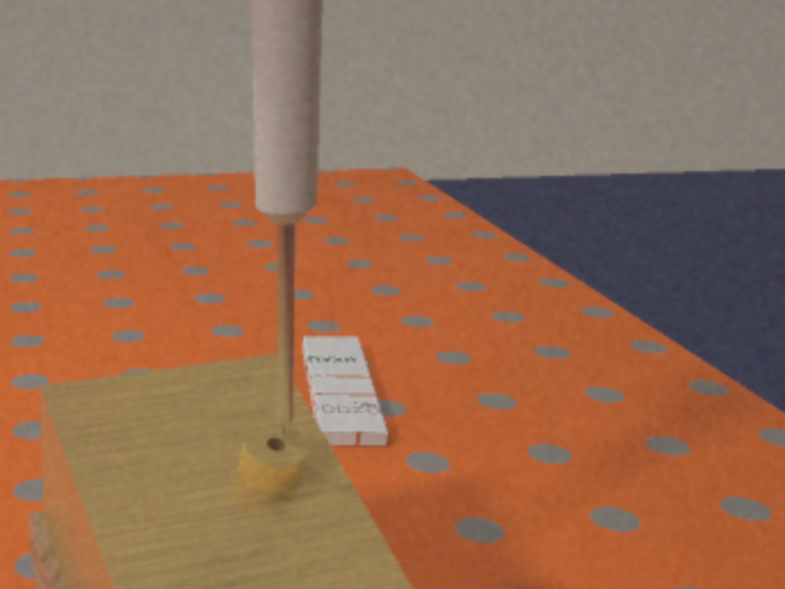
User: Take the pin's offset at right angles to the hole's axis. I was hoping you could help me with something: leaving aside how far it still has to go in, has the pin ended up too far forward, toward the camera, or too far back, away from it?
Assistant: back

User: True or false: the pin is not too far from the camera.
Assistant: False

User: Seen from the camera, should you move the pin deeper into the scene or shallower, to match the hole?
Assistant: Shallower

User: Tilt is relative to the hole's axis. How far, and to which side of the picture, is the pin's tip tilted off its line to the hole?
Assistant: 13° to the right

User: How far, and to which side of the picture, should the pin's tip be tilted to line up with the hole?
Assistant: 13° to the left

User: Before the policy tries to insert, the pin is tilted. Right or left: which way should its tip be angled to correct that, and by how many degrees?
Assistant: Left, 13 degrees

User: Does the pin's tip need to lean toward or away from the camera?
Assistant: It needs to lean away from the camera.

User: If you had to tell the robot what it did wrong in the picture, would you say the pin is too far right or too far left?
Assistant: I'd say it's too far right.

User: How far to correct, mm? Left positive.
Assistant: 1 mm
